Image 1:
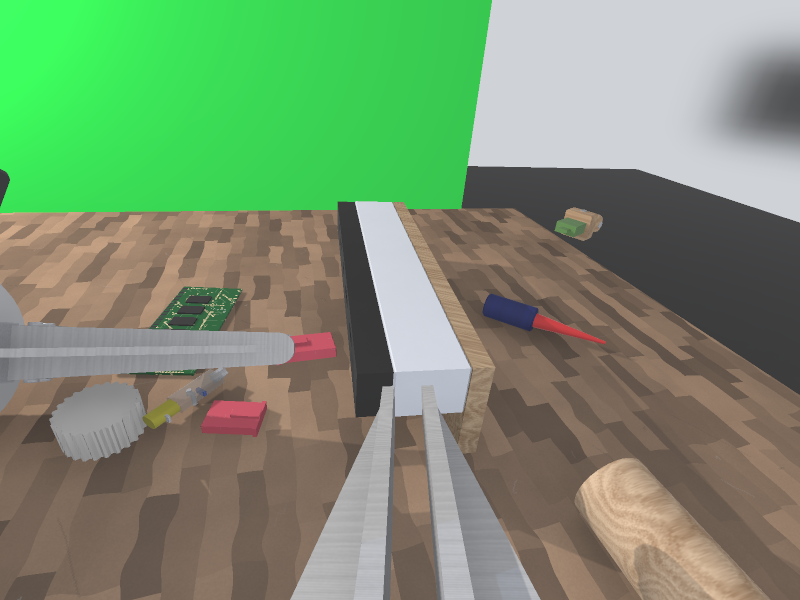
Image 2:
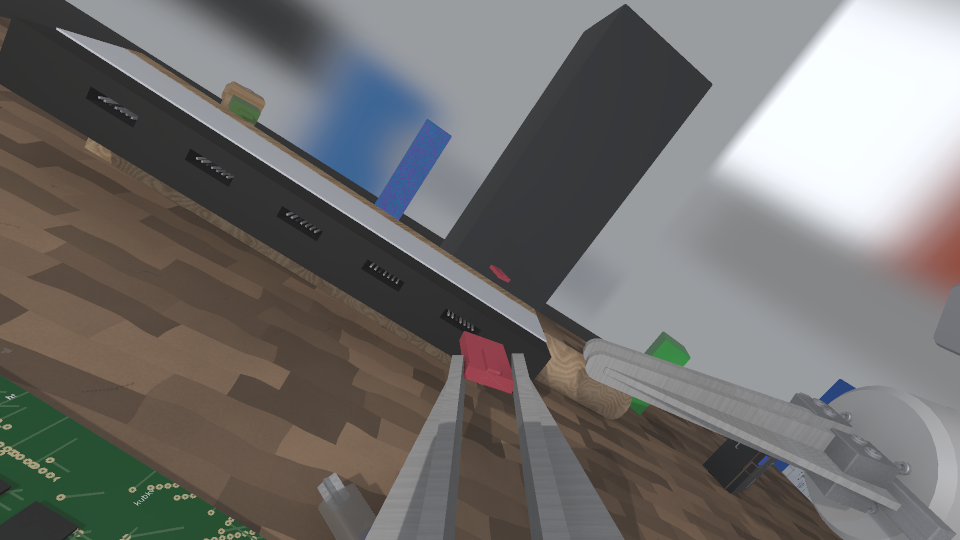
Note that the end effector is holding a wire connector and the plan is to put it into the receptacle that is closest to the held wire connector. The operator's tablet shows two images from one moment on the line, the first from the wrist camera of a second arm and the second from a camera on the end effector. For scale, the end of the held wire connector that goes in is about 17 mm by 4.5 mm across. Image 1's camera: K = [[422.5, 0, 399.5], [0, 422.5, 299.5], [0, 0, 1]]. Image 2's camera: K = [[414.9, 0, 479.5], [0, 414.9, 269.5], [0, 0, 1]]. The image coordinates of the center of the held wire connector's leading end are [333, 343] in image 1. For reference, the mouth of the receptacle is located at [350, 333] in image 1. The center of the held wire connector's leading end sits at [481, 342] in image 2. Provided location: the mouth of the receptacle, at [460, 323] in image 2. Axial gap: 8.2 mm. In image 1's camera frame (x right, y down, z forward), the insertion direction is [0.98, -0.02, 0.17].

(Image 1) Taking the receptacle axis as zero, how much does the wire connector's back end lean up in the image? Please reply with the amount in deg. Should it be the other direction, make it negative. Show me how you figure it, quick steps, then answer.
Tip at [333, 343]
10 mm back along its center line: [311, 346]
If it were straight, that would be at [311, 344]
The difference has a component of 1.7 px down in the image
At about 2.21 px/mm, that's 1.7 / 2.21 = 0.8 mm
Its back end leans asin(0.8 / 10) = 5° that way, so its tip points up in the image
Answer: -5
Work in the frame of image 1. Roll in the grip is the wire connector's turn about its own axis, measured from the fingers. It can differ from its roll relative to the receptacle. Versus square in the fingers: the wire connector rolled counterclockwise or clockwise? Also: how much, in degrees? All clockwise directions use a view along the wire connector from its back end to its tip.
Clockwise, 27 degrees
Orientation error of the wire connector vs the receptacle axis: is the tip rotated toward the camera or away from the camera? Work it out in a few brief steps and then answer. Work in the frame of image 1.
If it were straight, the wire connector would be seen about 89° from end-on
It's seen about 83° from end-on
Its back end leans 89 - 83 = 6° toward the camera, so its tip points away from the camera
Answer: Away
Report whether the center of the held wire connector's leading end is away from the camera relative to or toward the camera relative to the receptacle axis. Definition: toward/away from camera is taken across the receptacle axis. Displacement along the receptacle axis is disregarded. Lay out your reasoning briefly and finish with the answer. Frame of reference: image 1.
Image 1: tip at [333, 343], receptacle at [350, 333]
Image 2: tip at [481, 342], receptacle at [460, 323]
Let g be the gap along the axis, d the offset away from image 1's camera, and s the offset downward in image 1
s ≈ 4.4 mm
In image 1 it looks 7.8 mm out along the axis: 1.0 g + 0.06 d = 7.8
In image 2 it looks 8.7 mm across the axis (right is positive): -1.0 d + 0.09 s = 8.7
Solving: g = 8.3 mm, d = -8.3 mm
Answer: Toward
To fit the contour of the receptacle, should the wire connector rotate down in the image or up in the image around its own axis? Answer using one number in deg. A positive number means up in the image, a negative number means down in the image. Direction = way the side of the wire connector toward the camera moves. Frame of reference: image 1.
-10
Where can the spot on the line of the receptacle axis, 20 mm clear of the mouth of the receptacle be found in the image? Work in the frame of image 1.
[308, 335]
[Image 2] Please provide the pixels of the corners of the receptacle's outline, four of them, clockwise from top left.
[446, 308], [481, 330], [474, 339], [439, 317]
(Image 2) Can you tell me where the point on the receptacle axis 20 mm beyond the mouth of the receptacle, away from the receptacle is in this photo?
[458, 345]
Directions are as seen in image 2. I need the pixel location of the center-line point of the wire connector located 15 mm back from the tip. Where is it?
[486, 362]
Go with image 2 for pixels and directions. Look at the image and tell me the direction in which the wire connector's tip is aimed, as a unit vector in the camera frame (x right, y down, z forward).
[-0.12, -0.34, 0.93]
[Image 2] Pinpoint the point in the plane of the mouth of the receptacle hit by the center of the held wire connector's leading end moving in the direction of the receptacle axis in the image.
[480, 333]
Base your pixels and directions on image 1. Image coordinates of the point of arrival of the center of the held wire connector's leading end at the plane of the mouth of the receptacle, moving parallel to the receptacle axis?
[351, 343]
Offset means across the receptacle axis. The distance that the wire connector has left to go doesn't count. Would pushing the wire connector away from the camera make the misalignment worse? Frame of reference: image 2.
Yes
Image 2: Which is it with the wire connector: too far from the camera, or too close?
Too far from the camera, 4.2 mm.
